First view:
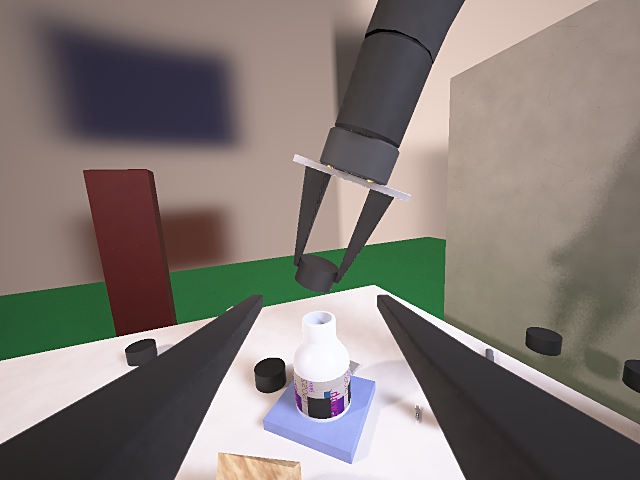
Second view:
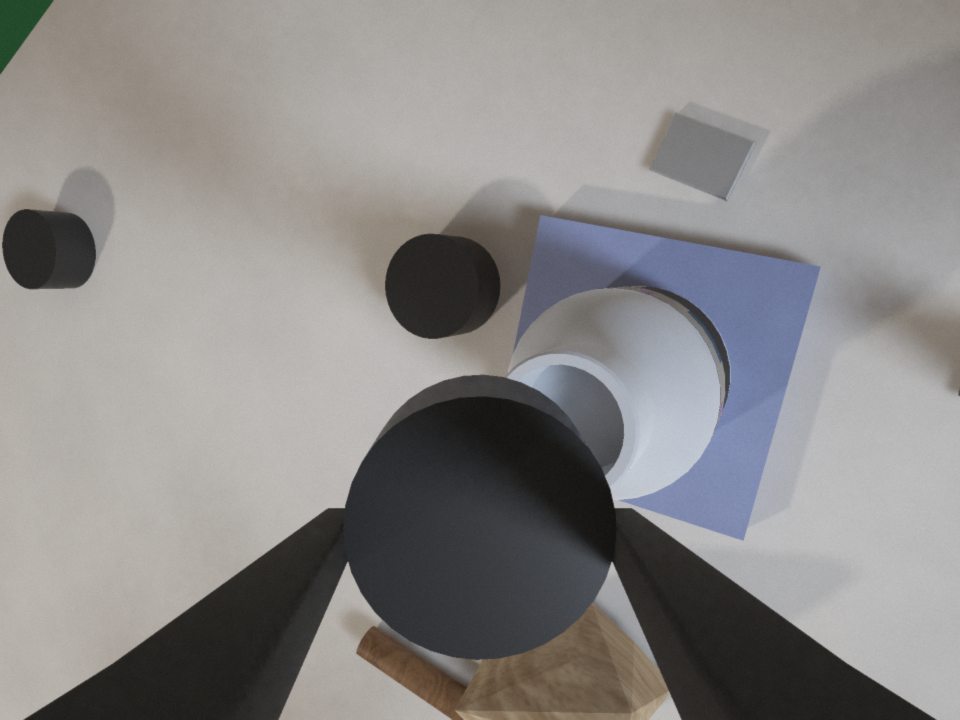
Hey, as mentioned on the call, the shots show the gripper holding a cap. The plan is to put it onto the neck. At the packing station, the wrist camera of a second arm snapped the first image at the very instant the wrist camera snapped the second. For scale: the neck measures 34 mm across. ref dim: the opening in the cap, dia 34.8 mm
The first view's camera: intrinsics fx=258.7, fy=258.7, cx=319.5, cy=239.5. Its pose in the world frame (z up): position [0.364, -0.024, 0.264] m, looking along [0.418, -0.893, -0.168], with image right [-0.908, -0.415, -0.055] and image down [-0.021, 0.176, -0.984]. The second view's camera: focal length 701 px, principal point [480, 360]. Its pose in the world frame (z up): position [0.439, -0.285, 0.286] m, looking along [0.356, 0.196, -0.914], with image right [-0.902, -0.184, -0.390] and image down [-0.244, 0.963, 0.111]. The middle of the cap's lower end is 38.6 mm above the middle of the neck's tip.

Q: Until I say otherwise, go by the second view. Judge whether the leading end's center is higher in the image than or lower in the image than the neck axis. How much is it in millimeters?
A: 2 mm lower

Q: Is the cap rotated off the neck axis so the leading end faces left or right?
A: Left

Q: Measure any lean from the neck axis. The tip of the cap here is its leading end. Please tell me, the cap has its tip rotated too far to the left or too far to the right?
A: Too far to the left.

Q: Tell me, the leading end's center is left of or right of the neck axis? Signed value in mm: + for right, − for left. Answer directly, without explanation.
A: -3

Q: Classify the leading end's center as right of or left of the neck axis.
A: Left
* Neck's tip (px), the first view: [318, 317]
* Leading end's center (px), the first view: [313, 282]
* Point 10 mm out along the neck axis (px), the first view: [317, 308]
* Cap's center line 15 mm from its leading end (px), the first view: [318, 268]
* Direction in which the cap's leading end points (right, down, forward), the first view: [-0.33, 0.91, 0.24]
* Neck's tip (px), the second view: [560, 427]
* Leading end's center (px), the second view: [479, 485]
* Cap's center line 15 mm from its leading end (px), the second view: [479, 515]
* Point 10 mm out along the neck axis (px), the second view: [546, 437]
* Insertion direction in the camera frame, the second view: [0.39, -0.11, 0.91]
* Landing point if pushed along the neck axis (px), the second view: [548, 437]
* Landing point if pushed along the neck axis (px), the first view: [315, 318]

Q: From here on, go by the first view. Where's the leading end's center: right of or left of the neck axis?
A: Left

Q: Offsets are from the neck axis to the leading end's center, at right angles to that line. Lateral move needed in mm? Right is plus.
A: 3 mm

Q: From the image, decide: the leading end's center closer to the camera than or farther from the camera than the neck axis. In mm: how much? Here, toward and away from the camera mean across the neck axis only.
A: 2 mm closer

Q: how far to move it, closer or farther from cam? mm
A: farther, 2 mm

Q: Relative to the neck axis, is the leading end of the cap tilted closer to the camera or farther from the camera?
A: Farther

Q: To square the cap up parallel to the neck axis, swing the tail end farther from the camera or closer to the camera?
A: Farther
